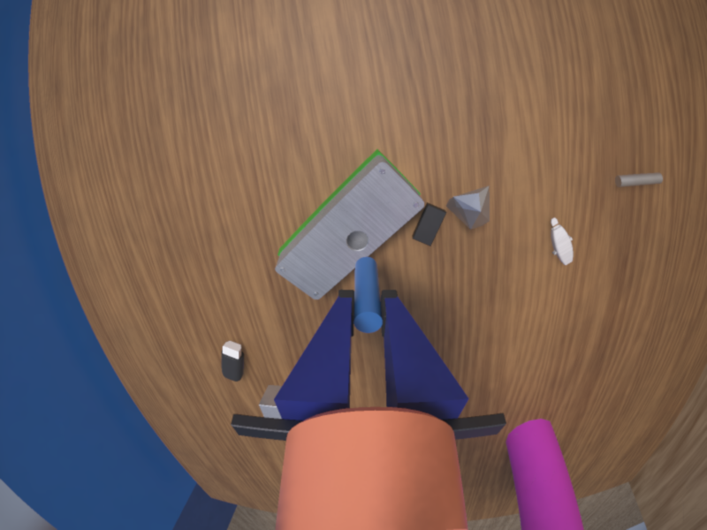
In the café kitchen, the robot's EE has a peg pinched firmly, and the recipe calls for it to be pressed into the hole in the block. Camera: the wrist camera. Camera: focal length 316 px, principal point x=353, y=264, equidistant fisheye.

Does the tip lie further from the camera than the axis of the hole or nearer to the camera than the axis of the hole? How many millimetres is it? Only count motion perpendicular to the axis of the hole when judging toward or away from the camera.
further, 7 mm
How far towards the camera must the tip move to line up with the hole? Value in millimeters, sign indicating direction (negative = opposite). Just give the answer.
7
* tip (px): x=366, y=266
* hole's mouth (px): x=357, y=241
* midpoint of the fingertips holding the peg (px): x=367, y=300
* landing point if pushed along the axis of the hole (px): x=364, y=249
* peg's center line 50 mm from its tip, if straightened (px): x=371, y=315
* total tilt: 2.2°
